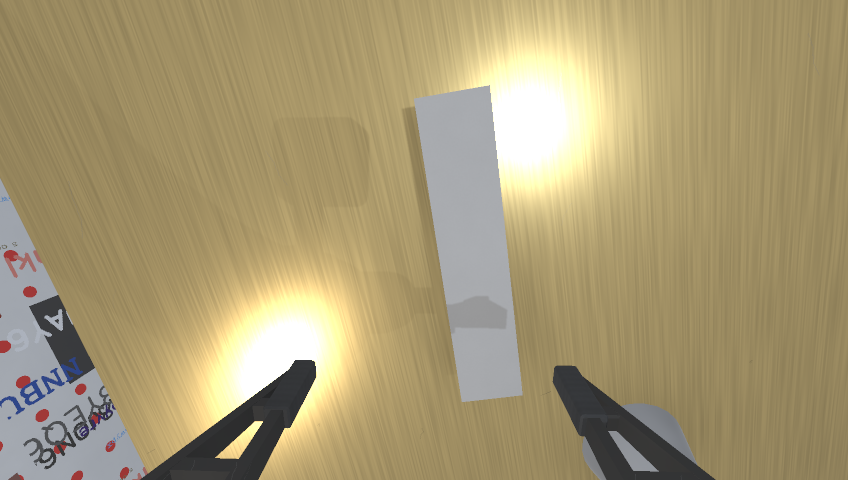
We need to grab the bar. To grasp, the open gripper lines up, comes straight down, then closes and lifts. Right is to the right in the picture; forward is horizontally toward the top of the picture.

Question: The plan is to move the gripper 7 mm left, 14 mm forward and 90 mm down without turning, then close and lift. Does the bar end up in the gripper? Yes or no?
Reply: No

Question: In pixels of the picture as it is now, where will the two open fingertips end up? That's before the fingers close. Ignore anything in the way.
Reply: [355, 250] and [491, 251]

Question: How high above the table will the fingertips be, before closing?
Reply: 9 mm

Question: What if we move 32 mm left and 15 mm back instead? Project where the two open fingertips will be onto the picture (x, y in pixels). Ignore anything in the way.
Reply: [227, 405] and [452, 411]

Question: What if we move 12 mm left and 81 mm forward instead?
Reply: [248, 106] and [535, 105]
